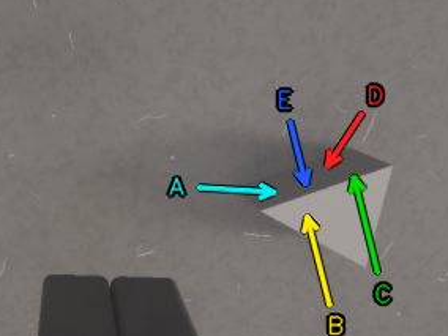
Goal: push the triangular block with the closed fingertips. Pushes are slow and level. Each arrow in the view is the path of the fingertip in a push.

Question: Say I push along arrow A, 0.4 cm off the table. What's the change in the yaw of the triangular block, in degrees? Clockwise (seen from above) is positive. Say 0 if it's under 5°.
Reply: 0
